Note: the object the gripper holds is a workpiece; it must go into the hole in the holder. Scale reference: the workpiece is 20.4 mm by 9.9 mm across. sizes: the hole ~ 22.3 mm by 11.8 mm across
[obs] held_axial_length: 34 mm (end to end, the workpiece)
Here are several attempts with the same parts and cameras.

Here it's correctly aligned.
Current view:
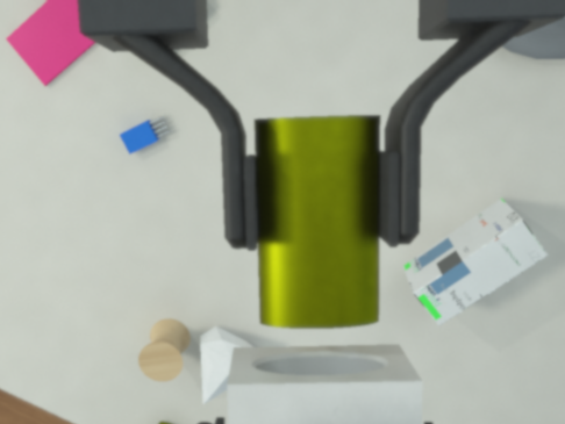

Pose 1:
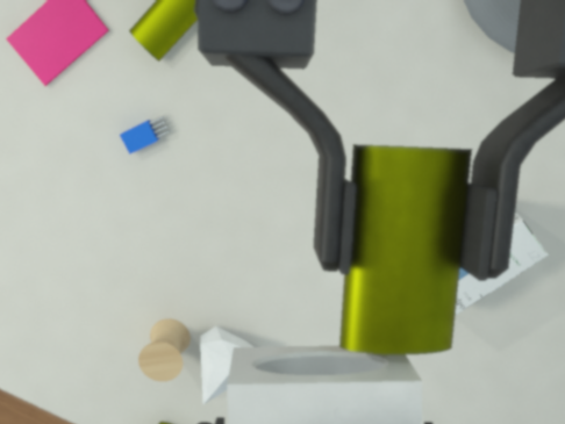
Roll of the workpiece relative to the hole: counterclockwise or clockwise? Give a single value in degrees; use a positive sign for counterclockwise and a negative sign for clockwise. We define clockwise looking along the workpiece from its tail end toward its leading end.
12
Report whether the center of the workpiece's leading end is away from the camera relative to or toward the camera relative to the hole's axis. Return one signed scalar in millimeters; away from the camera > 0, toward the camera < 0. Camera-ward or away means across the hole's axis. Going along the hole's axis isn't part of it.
2.9
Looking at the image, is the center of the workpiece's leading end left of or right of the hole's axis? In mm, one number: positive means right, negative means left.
13.0
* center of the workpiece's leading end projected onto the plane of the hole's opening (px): [395, 359]

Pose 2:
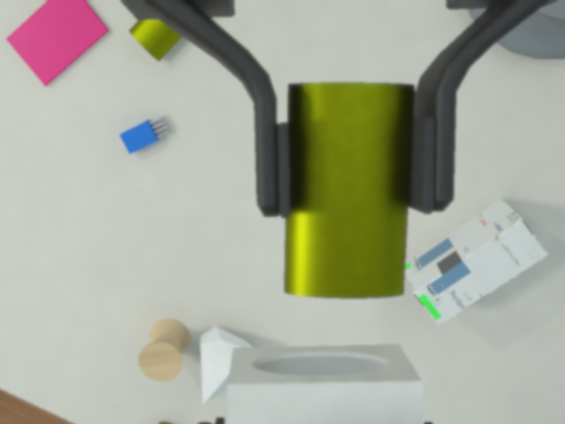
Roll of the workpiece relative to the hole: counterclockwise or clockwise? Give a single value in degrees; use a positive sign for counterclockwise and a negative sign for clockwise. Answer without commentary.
2
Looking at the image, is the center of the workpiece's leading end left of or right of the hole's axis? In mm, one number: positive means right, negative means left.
4.2
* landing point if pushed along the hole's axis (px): [344, 362]

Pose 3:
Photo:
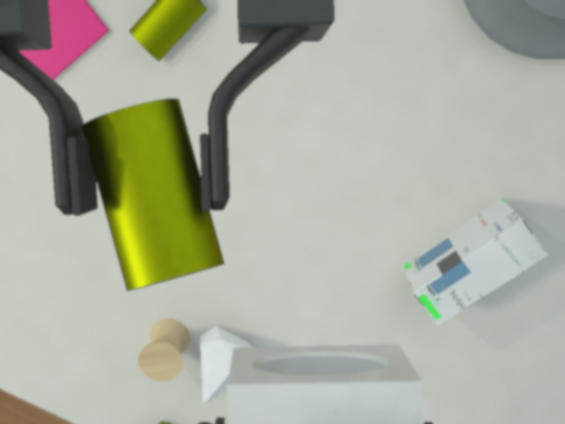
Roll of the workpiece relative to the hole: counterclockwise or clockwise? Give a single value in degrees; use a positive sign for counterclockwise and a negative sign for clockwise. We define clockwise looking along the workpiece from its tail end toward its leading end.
2
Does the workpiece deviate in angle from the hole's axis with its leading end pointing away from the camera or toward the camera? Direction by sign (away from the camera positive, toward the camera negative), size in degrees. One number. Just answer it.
-12
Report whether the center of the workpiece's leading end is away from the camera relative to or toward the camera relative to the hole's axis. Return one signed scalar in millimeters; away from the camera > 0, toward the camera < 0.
21.0
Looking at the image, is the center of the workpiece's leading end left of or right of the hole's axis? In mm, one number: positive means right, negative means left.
-26.0
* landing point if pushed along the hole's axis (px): [178, 334]
